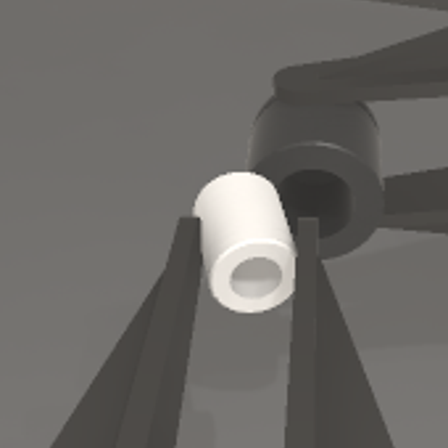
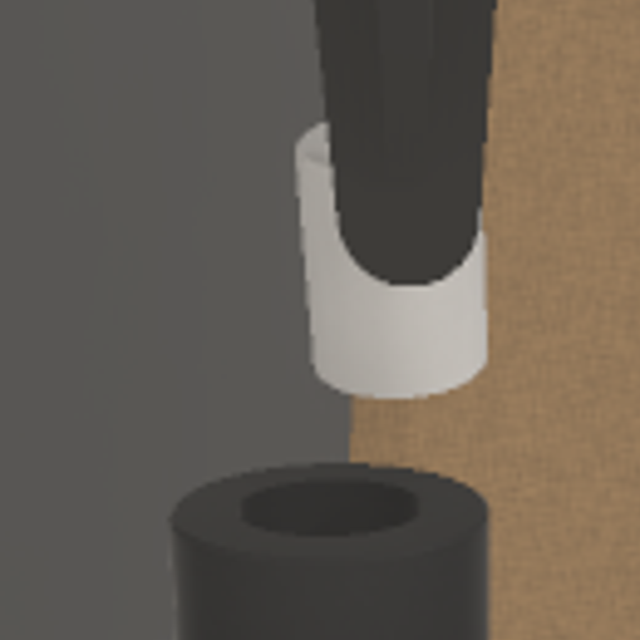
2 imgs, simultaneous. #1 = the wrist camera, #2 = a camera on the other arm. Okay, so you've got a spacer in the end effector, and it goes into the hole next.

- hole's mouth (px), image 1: (313,204)
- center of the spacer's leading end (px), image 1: (237,208)
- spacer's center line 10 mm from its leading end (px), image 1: (246,244)
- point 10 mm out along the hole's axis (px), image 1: (311,237)
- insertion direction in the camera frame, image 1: [0.01, -0.57, 0.82]
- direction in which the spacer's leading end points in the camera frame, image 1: [-0.22, -0.58, 0.78]
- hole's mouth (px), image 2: (330,506)
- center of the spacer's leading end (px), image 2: (400,357)
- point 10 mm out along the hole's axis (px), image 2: (326,382)
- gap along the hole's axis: 9 mm
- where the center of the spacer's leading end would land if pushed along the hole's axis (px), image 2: (402,462)
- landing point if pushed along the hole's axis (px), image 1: (241,179)
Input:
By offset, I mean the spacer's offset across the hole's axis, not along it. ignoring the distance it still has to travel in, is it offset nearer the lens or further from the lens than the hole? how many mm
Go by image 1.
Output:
nearer the lens, 4 mm
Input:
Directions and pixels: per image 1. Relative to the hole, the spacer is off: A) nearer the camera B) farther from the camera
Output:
A
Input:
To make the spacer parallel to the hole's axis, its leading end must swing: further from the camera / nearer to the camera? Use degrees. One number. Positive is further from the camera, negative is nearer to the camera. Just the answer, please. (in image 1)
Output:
0
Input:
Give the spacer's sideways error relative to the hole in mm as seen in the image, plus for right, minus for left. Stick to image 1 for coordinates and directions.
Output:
-13 mm
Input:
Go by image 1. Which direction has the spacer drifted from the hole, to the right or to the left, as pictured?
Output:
It has drifted to the left.
